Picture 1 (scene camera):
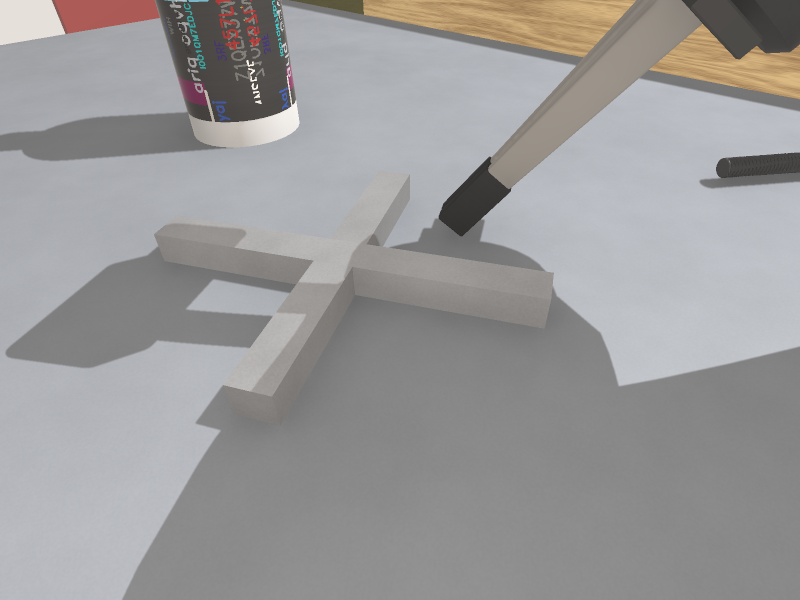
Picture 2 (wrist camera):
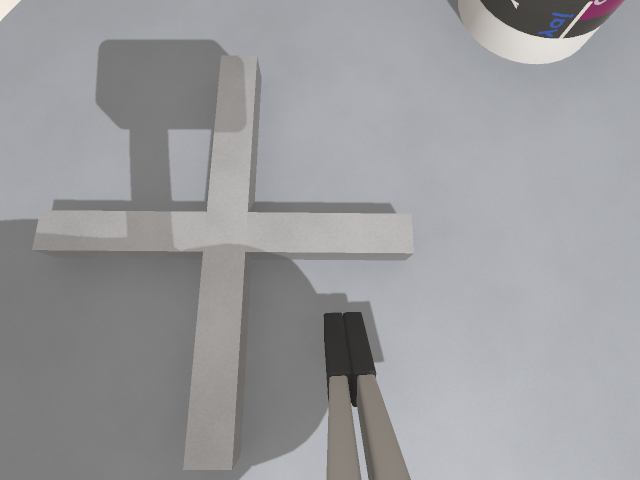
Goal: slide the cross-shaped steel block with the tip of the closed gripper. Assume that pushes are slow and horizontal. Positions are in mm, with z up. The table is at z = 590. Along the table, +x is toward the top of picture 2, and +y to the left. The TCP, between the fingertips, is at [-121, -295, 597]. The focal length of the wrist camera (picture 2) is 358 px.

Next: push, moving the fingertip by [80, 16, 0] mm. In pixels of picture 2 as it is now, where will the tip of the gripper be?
[301, 128]

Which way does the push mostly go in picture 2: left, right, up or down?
up

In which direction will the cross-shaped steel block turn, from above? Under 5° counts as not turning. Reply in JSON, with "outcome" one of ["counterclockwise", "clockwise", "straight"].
{"outcome": "counterclockwise"}

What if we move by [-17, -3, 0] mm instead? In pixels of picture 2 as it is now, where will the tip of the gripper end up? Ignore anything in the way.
[351, 378]

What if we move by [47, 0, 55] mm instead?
[356, 121]
